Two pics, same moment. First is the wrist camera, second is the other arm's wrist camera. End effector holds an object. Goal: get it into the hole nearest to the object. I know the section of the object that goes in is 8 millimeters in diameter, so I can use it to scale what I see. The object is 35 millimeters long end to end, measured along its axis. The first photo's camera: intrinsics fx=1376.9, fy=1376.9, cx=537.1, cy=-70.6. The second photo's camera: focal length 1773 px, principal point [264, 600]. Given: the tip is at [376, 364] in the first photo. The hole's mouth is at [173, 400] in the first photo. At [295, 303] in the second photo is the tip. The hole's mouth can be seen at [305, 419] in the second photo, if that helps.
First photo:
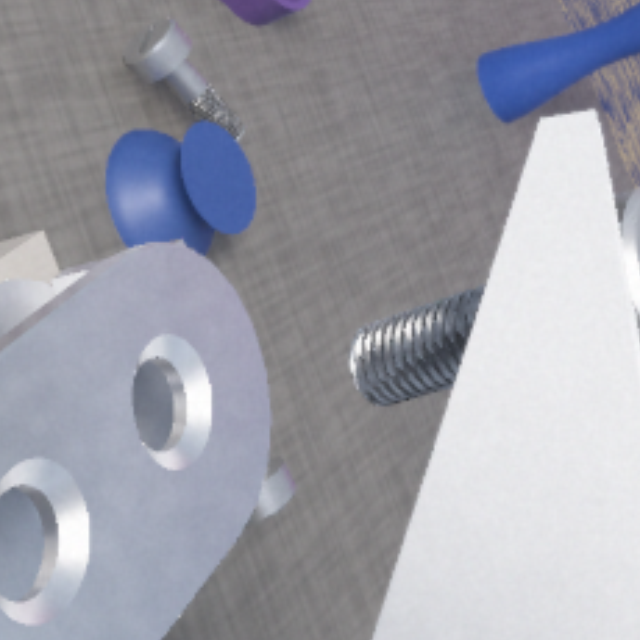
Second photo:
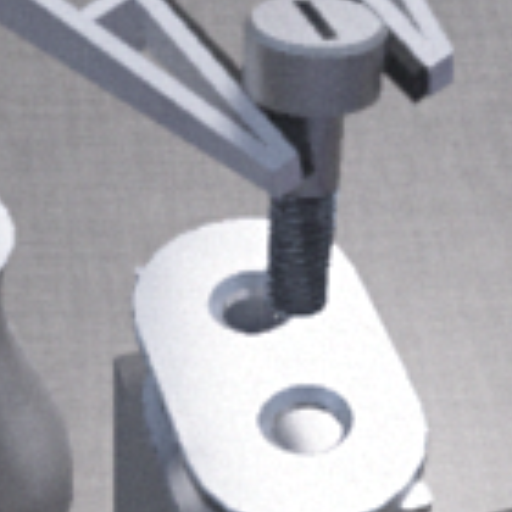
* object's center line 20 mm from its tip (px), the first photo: [542, 314]
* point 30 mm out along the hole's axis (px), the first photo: [444, 341]
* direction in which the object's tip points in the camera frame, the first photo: [-0.79, 0.38, 0.49]
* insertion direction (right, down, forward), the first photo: [-0.91, 0.28, 0.30]
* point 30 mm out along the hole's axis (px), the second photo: [302, 244]
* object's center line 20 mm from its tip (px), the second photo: [307, 147]
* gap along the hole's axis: 21.9 mm
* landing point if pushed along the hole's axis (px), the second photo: [299, 427]
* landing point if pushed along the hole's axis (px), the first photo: [183, 406]
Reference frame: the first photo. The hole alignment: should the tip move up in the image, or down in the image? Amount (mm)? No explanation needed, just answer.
0.7 mm up
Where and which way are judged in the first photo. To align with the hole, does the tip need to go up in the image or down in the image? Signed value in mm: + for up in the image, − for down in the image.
0.7
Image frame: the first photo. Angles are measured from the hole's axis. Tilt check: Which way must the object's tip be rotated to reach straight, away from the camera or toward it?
The tip must be rotated 14° toward the camera.
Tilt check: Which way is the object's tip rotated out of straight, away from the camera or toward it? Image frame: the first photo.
The tip is rotated 14° away from the camera.
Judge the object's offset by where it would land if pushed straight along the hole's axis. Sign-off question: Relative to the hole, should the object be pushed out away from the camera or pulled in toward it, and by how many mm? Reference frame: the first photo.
In toward the camera, 1.4 mm
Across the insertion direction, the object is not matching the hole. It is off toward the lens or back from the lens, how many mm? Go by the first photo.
Back from the lens, 1.4 mm.
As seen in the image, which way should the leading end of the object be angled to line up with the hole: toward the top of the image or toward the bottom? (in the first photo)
top
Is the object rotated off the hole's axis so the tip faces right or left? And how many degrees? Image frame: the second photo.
5 deg left
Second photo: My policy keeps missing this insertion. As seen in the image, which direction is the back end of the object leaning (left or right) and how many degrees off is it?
Right, 5 degrees
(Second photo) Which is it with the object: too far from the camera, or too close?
Too close to the camera, 1.4 mm.
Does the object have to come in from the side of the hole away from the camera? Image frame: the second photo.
No
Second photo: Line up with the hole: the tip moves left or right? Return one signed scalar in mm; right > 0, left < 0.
0.9
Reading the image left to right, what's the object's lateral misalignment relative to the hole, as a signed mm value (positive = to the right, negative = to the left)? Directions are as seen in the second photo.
-0.9 mm
